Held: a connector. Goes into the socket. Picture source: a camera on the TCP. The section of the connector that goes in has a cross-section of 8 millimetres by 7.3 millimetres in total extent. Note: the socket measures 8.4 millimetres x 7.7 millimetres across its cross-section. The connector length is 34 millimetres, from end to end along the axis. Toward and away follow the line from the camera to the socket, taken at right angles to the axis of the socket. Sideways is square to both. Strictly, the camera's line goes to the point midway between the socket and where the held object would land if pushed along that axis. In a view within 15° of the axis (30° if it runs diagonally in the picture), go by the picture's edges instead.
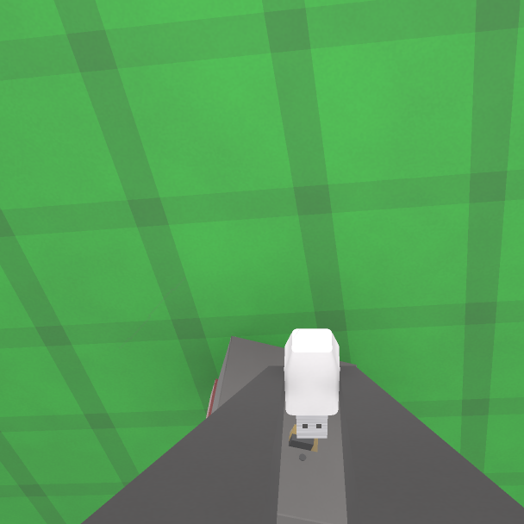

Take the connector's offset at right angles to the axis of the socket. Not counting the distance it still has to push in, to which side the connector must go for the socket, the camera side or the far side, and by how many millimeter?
To the far side, 3.7 mm.
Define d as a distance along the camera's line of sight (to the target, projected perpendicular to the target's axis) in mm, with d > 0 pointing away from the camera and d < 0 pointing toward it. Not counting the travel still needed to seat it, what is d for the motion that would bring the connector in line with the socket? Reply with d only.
3.7
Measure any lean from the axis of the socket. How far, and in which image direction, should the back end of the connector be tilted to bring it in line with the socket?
15° to the right
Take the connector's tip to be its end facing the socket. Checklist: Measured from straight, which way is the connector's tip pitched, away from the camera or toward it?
The tip is pitched 6° away from the camera.
